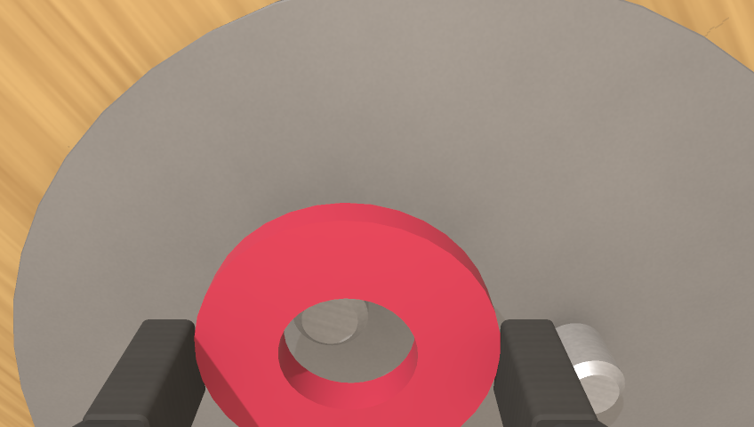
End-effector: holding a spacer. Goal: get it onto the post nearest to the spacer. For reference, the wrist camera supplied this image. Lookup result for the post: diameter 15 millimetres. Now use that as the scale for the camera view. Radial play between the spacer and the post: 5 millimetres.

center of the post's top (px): [329, 321]
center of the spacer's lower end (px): [349, 332]
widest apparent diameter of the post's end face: 56 px
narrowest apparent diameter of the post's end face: 46 px
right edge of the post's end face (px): [357, 323]
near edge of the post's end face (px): [331, 297]
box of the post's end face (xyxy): [301, 297, 357, 343]
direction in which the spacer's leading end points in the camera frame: [-0.01, -0.43, 0.90]
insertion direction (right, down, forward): [0.00, -0.43, 0.90]
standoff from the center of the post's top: 3.4 mm
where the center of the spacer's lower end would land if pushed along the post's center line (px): [350, 321]
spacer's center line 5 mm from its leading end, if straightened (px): [348, 349]
